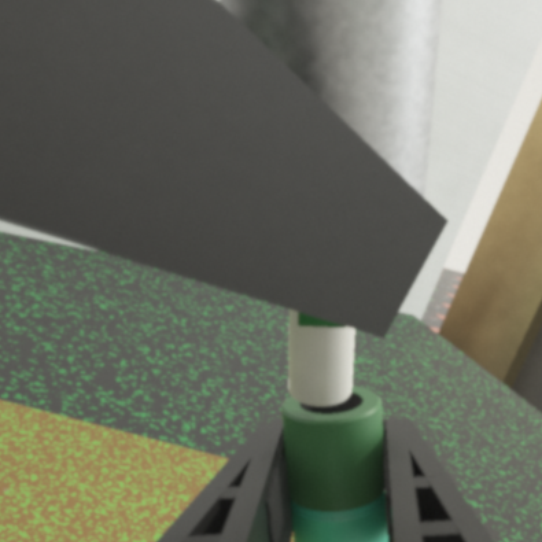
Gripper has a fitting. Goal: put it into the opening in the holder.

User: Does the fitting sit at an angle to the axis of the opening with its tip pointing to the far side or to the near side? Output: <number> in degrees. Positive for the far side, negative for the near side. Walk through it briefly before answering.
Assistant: If it were straight, the fitting would be seen about 69° from end-on
It's seen about 62° from end-on
Its tail end leans 69 - 62 = 7° to the near side, so its tip points to the far side
=> 7
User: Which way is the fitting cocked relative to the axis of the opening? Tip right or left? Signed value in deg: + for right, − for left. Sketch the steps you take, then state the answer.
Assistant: Tip at (320, 391)
50 mm back along its center line: (332, 13)
If it were straight, that would be at (292, 10)
The difference has a component of 39.4 px right
At about 8.49 px/mm, that's 39.4 / 8.49 = 4.6 mm
Its tail end leans asin(4.6 / 50) = 5° that way, so its tip points left
=> -5
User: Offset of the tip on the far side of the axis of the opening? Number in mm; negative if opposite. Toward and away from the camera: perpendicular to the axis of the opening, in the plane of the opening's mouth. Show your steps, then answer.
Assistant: Tip at (320, 391), opening at (331, 401)
Gap along the axis ≈ 3.4 mm
Pushed straight in, it lands at (321, 413)
Its miss has a component of 11.1 px to the near side
Scale that way ≈ 2.55 px/mm
Offset = 11.1 / 2.55 = 4.4 mm
=> -4.4
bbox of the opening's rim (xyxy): [299, 390, 363, 414]
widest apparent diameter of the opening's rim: 64 px
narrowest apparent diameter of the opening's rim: 24 px
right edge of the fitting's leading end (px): (349, 392)
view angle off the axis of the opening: 68°
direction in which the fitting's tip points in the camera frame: [-0.10, 0.88, 0.47]
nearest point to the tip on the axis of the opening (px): (330, 380)
